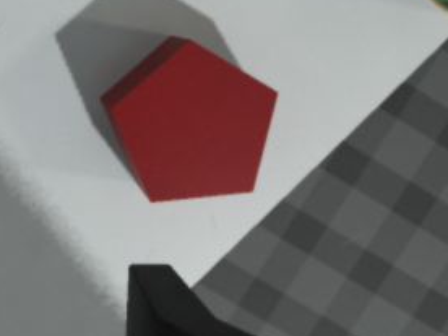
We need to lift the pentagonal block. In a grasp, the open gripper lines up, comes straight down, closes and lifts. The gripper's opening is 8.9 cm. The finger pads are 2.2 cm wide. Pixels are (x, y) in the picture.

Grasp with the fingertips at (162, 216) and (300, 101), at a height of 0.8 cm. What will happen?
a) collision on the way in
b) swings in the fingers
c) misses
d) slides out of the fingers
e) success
d
